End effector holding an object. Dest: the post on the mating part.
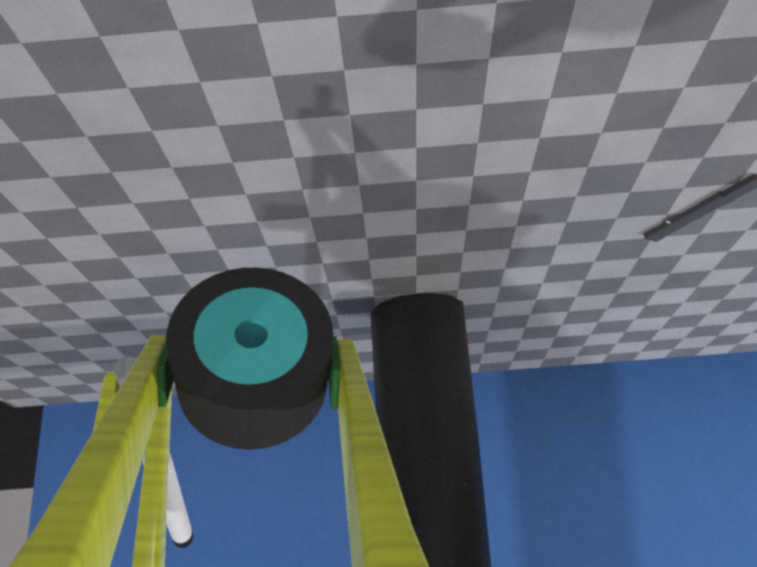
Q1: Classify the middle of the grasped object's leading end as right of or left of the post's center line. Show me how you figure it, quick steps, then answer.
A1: Leading end at [253, 380], post at [126, 367]
Gap along the axis ≈ 16.5 mm
Pushed straight on, it lands at [253, 411]
Its miss has a component of 117.3 px right
Scale that way ≈ 4.62 px/mm
Offset = 117.3 / 4.62 = 25.4 mm
So: right

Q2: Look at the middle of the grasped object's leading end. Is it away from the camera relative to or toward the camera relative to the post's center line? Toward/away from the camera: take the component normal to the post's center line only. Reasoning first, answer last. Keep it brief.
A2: Leading end at [253, 380], post at [126, 367]
Gap along the axis ≈ 16.5 mm
Pushed straight on, it lands at [253, 411]
Its miss has a component of 67.7 px toward the camera
Scale that way ≈ 4.08 px/mm
Offset = 67.7 / 4.08 = 16.6 mm
So: toward

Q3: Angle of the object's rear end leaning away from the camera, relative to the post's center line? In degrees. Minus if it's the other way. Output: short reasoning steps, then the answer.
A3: If it were straight, the object would be seen about 24° from end-on
It's seen about 27° from end-on
Its rear end leans 27 - 24 = 3° away from the camera, so its leading end points toward the camera
So: 3
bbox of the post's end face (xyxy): [113, 356, 139, 378]
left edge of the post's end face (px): [113, 369]
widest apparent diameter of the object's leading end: 150 px
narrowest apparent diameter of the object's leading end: 132 px
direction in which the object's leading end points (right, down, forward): [-0.12, 0.57, 0.81]
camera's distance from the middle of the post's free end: 17.5 cm
